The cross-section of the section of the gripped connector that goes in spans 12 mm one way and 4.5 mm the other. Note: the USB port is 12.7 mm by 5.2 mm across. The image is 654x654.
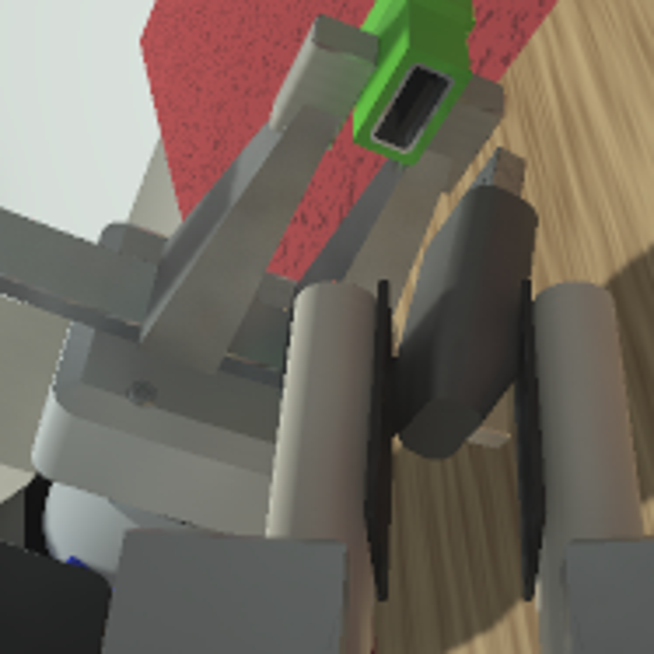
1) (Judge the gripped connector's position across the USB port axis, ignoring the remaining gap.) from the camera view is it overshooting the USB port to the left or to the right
to the right
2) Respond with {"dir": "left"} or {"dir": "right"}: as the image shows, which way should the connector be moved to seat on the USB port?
{"dir": "left"}
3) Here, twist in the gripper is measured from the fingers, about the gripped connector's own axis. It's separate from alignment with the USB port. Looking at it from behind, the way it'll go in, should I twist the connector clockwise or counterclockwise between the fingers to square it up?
counterclockwise
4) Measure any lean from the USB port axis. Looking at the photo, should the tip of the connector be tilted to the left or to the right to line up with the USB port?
To the left.
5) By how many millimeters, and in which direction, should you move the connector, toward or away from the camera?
12 mm toward the camera
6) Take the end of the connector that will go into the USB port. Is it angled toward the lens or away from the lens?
Away from the lens
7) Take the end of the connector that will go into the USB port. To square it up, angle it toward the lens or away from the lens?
Toward the lens
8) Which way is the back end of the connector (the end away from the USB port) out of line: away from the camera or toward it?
Toward it
